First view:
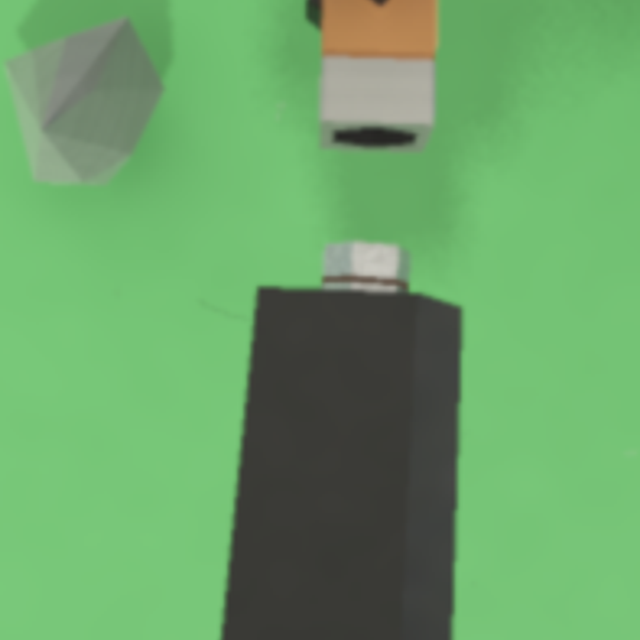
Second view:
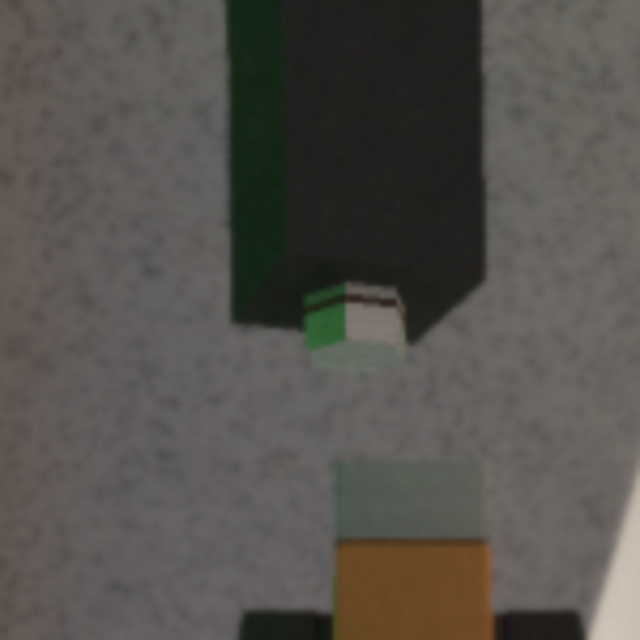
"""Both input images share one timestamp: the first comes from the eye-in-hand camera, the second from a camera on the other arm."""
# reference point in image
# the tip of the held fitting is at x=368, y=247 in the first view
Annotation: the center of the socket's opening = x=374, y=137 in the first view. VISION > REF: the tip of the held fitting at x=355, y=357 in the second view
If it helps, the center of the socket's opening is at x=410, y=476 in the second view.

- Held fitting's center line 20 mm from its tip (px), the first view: x=356, y=437
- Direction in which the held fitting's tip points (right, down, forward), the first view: [0.07, -1.00, 0.03]
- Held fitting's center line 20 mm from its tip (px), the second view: x=352, y=156
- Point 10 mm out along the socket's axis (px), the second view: x=409, y=363
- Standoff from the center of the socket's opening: 10.6 mm
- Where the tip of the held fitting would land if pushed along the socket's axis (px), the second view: x=354, y=476
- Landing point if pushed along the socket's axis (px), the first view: x=370, y=148

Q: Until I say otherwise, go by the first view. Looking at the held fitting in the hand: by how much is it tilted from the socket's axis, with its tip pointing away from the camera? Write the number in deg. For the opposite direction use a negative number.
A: -1

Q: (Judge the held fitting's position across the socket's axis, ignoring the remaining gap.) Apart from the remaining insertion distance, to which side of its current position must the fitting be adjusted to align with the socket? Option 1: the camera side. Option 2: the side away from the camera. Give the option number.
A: 1

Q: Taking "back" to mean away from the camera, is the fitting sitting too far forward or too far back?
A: too far back

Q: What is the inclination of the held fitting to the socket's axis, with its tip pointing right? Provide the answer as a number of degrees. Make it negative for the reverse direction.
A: 2

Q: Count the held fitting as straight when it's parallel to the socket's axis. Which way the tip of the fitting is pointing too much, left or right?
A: It points too much to the right.

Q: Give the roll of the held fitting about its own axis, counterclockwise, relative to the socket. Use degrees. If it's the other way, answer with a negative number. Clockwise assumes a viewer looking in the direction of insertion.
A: 21

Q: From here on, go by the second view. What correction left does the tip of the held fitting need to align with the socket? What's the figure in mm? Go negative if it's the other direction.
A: -4.7
